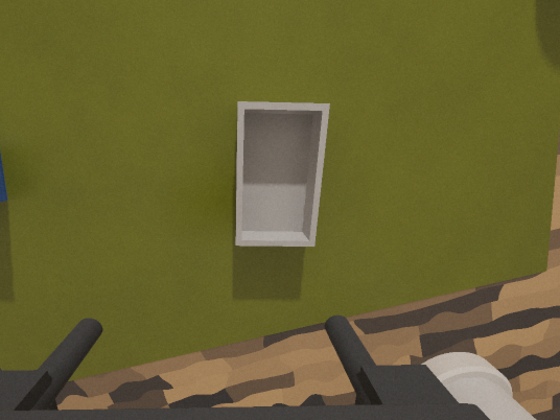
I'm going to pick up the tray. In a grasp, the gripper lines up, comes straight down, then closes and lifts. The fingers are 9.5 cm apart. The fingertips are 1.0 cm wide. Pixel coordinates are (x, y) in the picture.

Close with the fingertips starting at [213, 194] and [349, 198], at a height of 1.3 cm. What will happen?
It's held firmly, and lifts cleanly.
